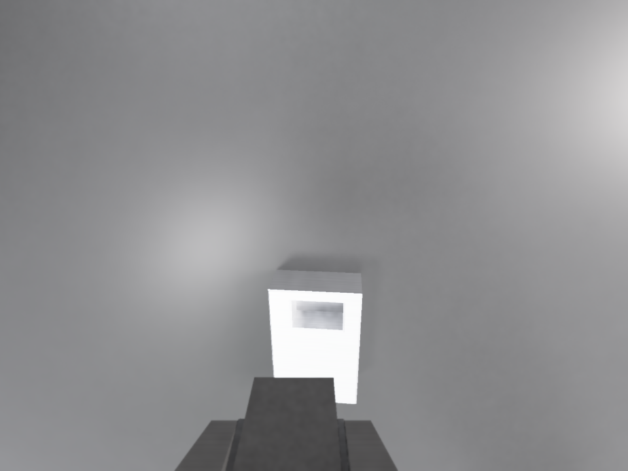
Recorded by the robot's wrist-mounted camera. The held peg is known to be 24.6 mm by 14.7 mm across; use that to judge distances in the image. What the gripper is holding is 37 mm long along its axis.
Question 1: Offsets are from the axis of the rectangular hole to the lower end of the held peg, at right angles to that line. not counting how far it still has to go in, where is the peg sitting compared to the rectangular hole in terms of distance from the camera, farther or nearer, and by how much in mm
nearer, 19.7 mm

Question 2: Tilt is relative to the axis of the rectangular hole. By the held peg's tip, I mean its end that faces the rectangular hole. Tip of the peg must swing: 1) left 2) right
2

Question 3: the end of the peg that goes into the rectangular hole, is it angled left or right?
left

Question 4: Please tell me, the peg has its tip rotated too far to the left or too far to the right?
Too far to the left.

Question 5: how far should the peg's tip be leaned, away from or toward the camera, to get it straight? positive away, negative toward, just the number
-5°

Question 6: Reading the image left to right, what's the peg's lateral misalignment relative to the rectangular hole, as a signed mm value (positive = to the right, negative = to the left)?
-3.7 mm

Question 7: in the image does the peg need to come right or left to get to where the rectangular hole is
right

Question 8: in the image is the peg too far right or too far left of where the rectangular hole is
too far left
